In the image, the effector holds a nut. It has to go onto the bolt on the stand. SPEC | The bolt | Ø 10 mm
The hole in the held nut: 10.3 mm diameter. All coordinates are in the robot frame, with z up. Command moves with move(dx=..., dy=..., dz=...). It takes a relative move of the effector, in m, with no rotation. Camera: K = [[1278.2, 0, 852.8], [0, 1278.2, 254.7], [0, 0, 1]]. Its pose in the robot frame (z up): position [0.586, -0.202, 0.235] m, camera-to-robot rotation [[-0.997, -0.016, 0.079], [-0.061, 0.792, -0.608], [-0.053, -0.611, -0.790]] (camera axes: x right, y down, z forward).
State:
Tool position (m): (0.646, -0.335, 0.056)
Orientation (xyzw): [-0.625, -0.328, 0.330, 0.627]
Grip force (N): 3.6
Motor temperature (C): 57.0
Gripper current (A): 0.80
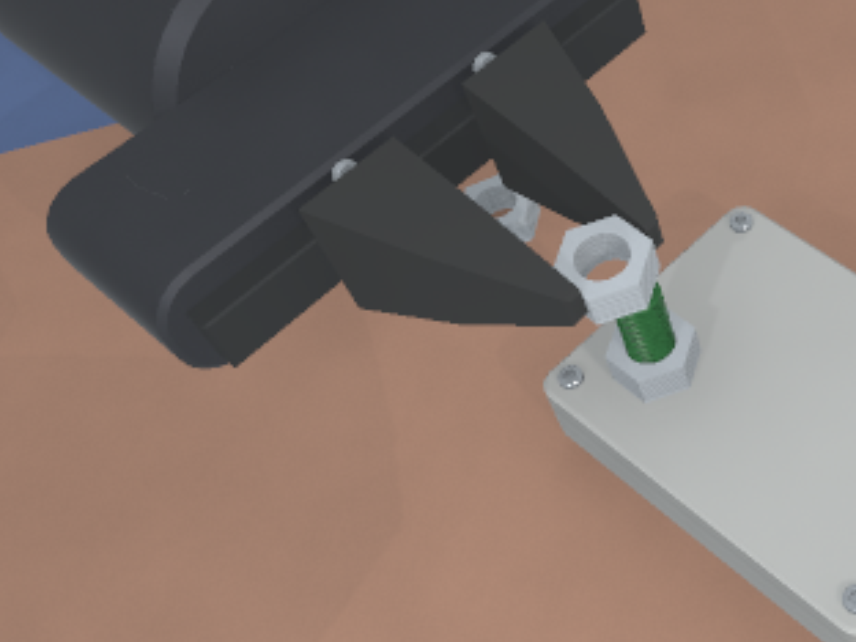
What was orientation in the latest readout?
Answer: [-0.625, -0.328, 0.330, 0.627]
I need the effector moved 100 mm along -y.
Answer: move(dx=0.000, dy=-0.100, dz=0.000)
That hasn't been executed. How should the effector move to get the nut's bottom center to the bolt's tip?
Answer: move(dx=-0.002, dy=-0.003, dz=-0.007)
